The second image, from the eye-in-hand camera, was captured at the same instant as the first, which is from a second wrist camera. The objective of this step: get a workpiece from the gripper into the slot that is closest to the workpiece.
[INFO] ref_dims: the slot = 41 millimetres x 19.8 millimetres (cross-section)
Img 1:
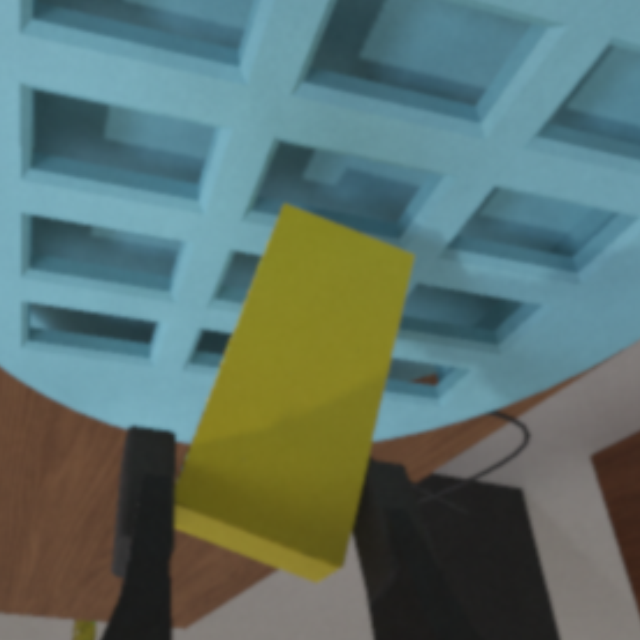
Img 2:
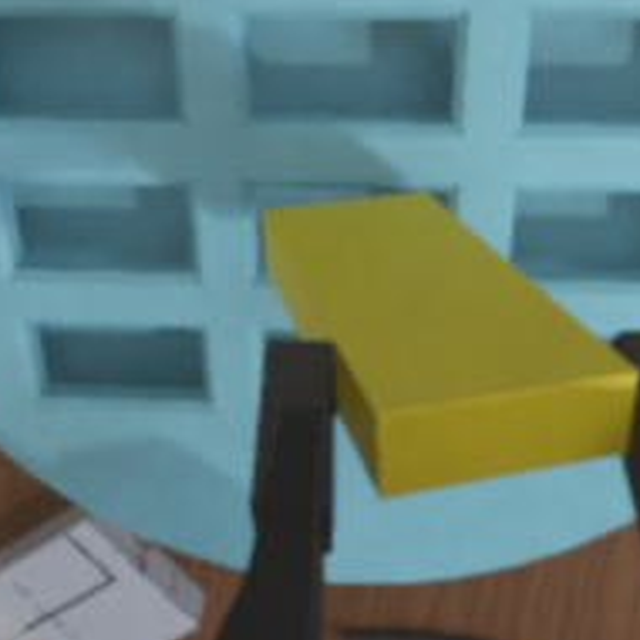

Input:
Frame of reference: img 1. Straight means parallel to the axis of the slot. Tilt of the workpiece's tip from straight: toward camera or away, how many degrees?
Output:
Away, 7.2°
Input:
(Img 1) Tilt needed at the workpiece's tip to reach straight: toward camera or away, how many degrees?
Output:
Toward, 7.2°
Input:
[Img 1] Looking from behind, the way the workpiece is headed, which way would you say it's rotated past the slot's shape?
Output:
Counterclockwise.
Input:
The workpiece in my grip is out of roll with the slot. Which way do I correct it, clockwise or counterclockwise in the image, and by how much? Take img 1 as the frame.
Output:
Clockwise, by 2.1°.
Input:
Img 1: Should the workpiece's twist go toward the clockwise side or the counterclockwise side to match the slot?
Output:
clockwise
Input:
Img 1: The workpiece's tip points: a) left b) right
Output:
b
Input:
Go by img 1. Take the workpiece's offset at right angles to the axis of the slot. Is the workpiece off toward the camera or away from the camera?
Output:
away from the camera
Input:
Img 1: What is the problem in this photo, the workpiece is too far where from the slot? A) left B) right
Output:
A
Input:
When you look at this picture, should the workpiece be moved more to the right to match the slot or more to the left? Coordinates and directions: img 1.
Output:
right
